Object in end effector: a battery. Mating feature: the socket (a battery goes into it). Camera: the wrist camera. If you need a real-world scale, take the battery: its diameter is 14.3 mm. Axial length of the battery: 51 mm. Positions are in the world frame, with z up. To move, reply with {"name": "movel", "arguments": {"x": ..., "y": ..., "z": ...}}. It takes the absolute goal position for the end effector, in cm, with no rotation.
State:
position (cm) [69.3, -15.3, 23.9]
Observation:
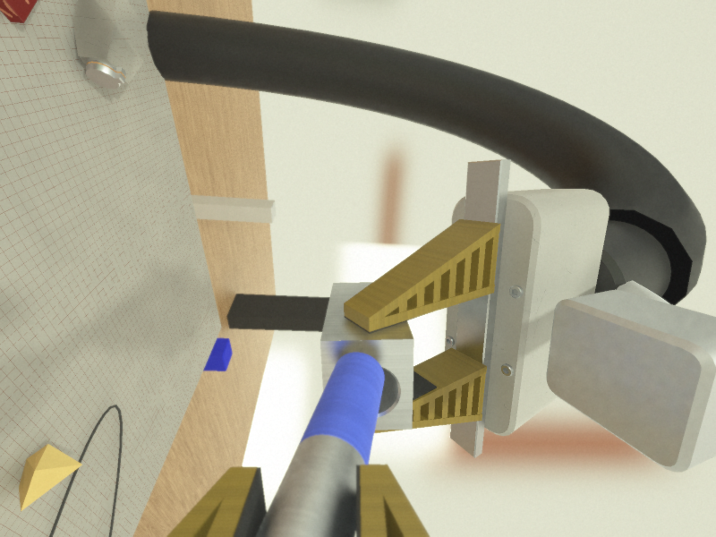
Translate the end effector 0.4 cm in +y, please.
{"name": "movel", "arguments": {"x": 69.3, "y": -14.9, "z": 23.9}}
